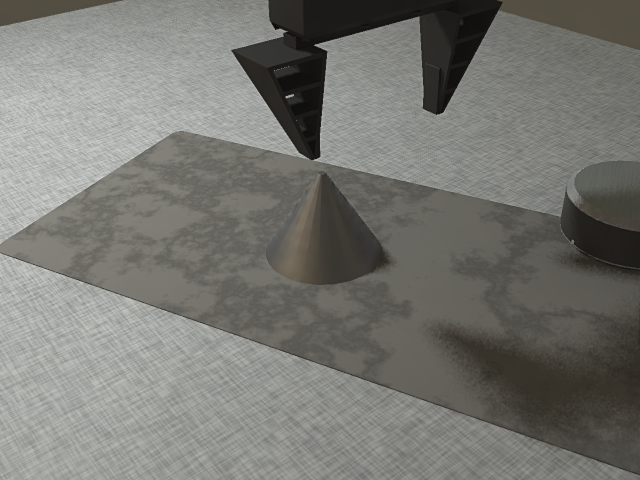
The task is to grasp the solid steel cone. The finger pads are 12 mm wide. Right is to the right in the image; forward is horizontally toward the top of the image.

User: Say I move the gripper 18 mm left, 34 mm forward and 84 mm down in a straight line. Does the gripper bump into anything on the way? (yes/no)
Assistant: yes
